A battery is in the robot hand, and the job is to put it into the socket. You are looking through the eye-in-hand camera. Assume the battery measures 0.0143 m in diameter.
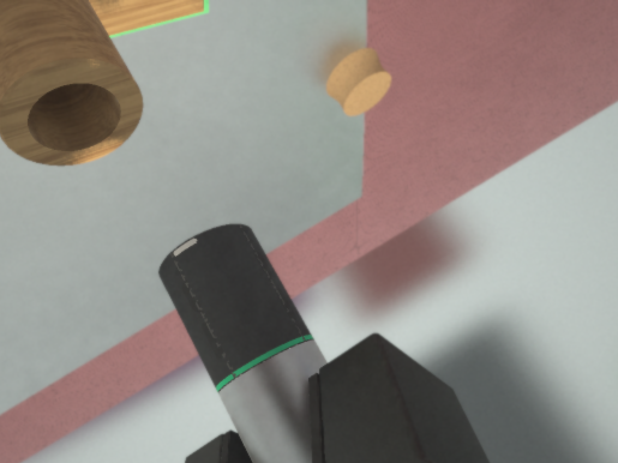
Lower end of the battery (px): (206, 251)
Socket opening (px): (76, 119)
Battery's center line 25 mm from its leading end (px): (292, 412)
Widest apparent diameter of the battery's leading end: 103 px
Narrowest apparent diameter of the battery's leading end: 40 px
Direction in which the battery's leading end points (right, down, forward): [-0.49, -0.84, 0.22]
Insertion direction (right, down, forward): [-0.51, -0.83, 0.23]
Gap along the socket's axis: 33.6 mm
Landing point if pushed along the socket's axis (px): (108, 78)
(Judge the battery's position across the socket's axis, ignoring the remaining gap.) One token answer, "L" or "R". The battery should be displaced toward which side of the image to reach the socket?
L
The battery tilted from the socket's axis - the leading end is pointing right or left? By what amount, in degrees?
Right, 1°
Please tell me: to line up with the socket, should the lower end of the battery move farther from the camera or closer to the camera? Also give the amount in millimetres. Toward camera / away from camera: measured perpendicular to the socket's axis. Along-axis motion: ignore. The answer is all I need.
Farther, 5.5 mm
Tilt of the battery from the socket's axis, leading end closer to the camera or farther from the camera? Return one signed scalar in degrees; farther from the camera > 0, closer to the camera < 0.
-1
